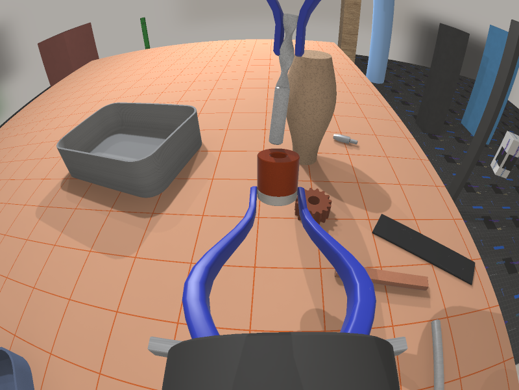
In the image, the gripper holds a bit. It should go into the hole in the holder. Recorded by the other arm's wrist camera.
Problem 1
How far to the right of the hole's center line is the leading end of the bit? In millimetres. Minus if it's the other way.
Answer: -1.9

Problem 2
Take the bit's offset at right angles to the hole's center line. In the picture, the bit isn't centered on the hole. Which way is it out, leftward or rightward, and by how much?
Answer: Leftward, 1.9 mm

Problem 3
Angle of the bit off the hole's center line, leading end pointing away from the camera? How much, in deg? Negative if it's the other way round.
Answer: 0

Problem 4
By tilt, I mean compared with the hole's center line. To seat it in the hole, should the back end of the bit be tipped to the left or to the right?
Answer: left

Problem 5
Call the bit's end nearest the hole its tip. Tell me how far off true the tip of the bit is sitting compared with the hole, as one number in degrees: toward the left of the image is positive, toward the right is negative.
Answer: 5°

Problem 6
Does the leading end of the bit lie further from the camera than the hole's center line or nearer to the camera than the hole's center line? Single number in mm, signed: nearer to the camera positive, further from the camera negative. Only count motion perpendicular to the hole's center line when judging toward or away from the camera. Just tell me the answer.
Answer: -13.4

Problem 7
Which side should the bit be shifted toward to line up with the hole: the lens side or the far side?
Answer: the lens side
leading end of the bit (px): (275, 142)
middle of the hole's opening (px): (278, 154)
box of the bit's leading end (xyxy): [270, 141, 281, 144]
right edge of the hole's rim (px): (287, 155)
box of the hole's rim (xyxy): [270, 152, 287, 157]
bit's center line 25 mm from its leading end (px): (280, 102)
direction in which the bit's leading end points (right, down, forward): [-0.10, 0.86, 0.49]
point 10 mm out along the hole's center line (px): (279, 137)
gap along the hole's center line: 2.8 mm
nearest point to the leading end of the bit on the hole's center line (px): (278, 150)
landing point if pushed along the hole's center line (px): (275, 147)
